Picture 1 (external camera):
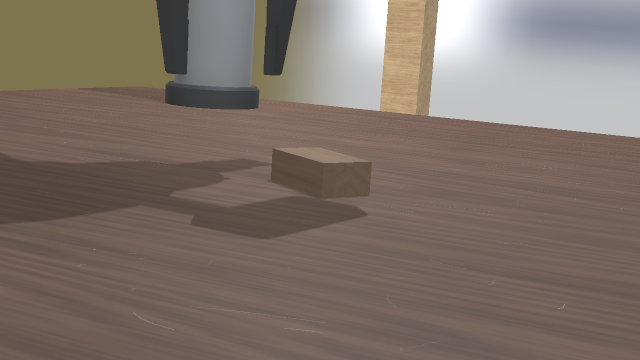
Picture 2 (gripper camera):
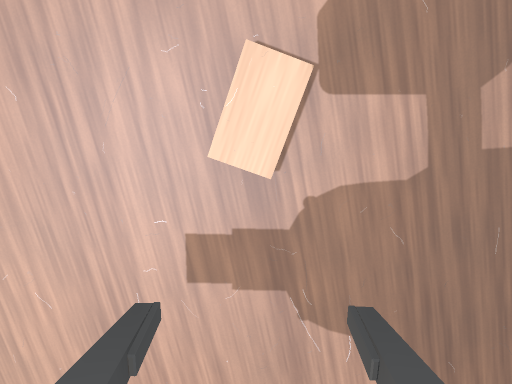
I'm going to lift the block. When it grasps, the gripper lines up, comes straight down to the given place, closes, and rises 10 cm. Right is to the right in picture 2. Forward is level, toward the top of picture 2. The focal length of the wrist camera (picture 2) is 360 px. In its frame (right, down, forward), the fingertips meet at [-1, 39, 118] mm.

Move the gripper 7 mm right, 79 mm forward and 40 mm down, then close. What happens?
It's held firmly, and lifts cleanly.

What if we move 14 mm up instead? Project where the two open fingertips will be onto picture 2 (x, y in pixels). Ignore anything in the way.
[148, 337] and [358, 341]

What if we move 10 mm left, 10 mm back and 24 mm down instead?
[154, 297] and [306, 300]

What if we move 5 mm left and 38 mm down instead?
[172, 259] and [314, 262]

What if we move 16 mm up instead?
[146, 341] and [360, 345]

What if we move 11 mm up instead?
[151, 332] and [356, 335]
